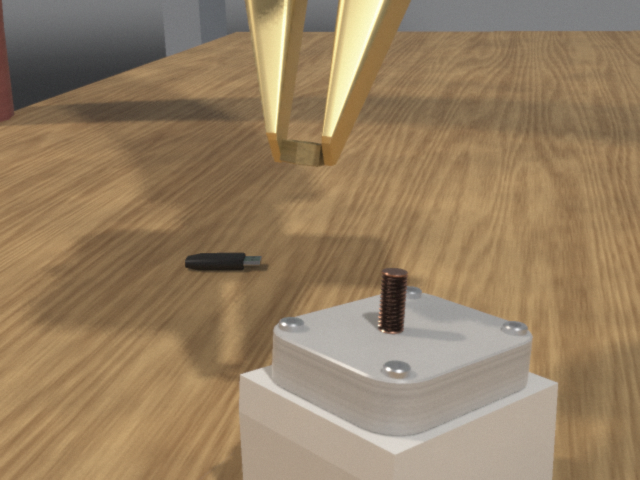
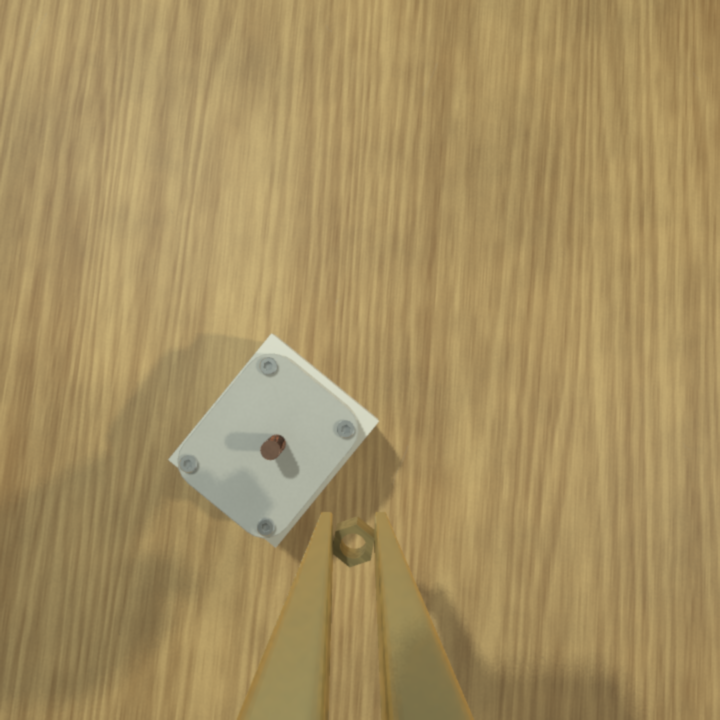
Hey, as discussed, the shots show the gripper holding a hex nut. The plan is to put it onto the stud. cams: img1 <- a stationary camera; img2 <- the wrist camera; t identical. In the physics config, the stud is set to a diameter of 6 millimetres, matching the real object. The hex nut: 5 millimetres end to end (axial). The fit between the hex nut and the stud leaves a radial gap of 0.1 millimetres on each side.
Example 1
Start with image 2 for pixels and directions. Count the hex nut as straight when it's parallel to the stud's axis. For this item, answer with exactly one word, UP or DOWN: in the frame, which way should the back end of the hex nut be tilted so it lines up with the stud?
UP
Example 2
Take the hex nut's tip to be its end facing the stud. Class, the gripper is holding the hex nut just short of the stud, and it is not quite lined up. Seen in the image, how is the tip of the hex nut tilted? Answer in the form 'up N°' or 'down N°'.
up 6°
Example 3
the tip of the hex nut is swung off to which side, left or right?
right
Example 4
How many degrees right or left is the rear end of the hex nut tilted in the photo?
4° left.
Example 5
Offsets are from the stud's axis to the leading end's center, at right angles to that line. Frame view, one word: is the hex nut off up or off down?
down
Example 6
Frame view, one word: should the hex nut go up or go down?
up
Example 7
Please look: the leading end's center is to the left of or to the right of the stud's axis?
right
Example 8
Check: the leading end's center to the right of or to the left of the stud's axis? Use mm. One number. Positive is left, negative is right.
-24.4
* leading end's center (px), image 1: (302, 163)
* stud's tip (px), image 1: (394, 271)
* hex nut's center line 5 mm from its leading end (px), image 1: (304, 142)
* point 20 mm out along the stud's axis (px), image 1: (401, 182)
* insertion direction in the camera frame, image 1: [-0.05, 0.97, 0.25]
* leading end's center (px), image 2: (354, 536)
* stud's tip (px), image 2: (270, 450)
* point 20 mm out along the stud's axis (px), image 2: (256, 463)
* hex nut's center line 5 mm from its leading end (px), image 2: (353, 545)
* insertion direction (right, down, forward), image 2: [0.00, 0.01, 1.00]
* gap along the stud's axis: 19.2 mm
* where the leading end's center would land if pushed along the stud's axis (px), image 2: (354, 514)
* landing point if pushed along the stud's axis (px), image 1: (298, 241)
